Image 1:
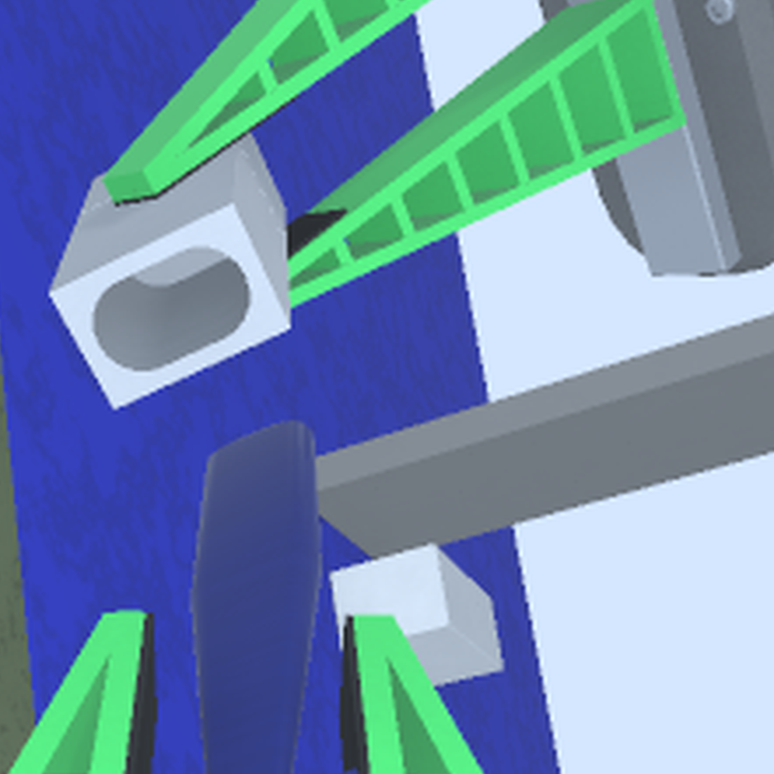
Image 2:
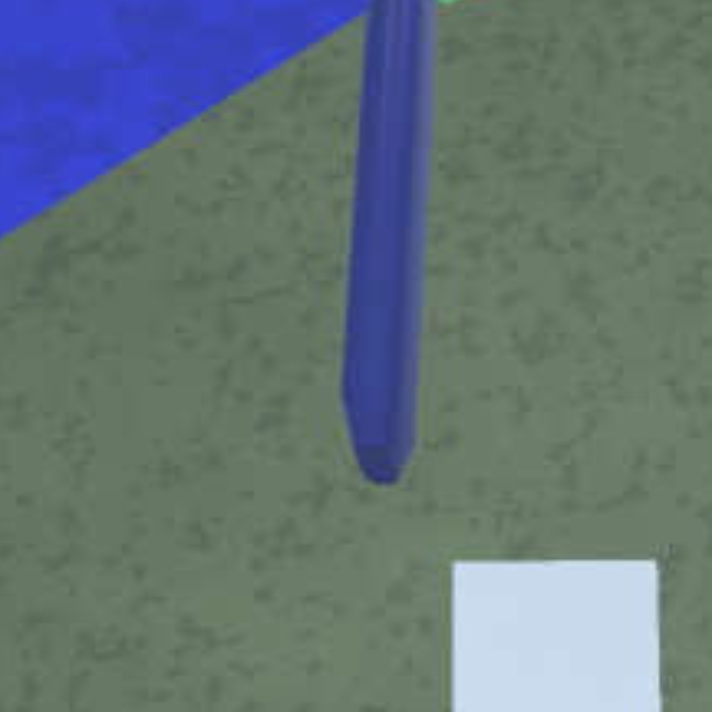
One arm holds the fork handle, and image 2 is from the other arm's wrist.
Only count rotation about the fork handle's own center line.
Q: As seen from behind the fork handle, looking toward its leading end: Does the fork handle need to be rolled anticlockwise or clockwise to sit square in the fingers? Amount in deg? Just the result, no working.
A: 24.4 degrees clockwise

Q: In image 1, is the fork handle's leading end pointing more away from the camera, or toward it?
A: Away

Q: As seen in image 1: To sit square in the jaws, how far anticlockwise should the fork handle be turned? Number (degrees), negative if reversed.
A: -24.4

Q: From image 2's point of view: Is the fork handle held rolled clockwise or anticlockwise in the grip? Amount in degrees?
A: 24.4 degrees clockwise
